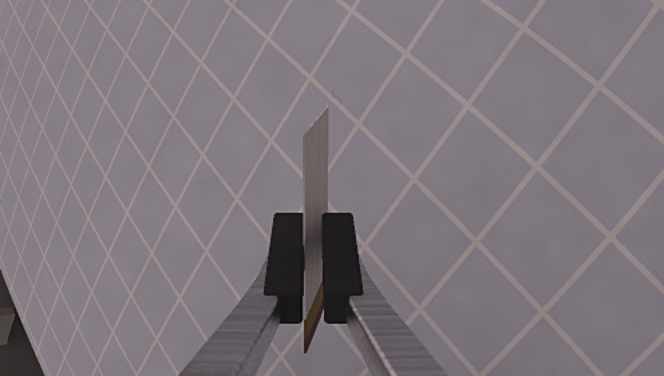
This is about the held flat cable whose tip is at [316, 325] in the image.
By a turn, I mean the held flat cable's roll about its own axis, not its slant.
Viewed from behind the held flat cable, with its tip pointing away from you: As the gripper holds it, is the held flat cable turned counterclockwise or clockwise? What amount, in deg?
clockwise, 13 deg
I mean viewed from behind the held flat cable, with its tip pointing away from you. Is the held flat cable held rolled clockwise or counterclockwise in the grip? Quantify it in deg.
clockwise, 13 deg
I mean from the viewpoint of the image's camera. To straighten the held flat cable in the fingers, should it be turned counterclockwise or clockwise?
counterclockwise
